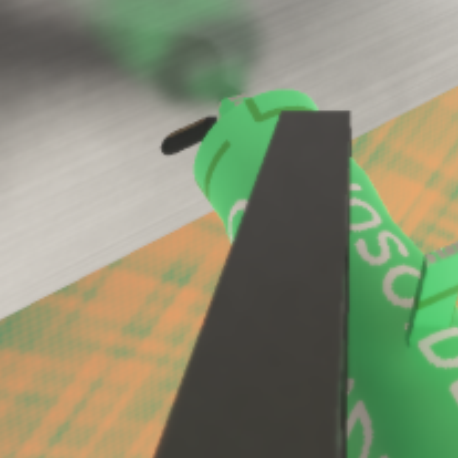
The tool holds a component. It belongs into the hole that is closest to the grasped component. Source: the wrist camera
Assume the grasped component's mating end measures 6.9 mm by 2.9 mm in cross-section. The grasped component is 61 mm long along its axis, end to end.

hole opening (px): [190, 135]
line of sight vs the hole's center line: 47 degrees
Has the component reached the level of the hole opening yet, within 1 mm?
yes
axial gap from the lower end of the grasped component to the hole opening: 0.2 mm
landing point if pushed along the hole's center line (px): [232, 101]
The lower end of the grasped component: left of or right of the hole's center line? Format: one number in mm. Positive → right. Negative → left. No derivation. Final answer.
5.9
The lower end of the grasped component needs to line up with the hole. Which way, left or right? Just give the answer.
left
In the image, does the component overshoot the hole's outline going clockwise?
Yes.
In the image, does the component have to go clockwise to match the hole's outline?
No.
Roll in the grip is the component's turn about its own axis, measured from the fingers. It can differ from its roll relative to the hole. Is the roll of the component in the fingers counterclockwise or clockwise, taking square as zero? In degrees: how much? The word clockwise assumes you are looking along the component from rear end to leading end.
clockwise, 13 degrees
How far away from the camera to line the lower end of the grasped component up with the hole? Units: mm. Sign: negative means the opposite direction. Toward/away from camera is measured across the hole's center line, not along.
0.4
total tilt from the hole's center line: 0 degrees
